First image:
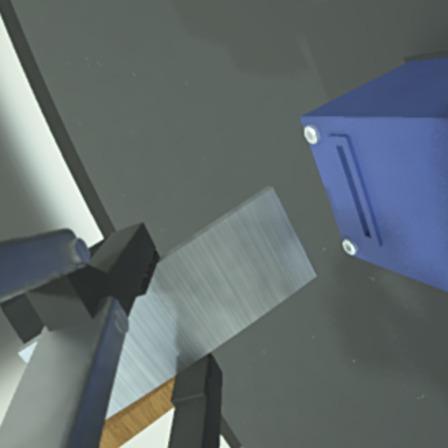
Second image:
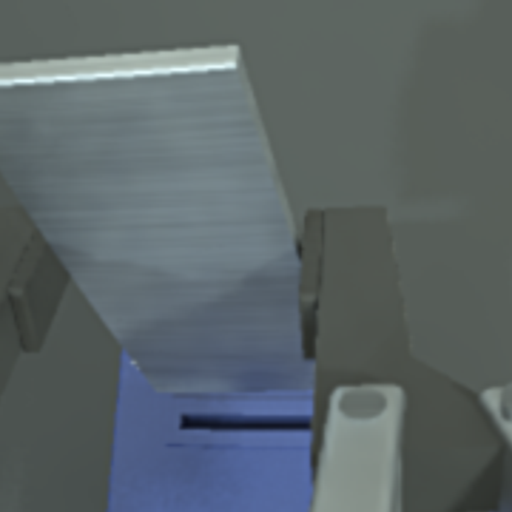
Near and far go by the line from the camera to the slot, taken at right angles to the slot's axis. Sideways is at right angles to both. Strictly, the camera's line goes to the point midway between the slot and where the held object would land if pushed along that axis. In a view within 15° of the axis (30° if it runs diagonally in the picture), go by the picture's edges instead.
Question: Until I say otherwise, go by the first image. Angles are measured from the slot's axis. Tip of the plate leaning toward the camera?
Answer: Yes
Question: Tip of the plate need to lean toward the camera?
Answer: No
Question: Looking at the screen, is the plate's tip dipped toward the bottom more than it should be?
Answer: No
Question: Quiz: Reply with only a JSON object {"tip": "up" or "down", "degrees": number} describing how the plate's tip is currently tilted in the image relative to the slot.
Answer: {"tip": "up", "degrees": 3}
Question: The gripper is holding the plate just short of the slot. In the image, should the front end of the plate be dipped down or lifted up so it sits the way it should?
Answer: down
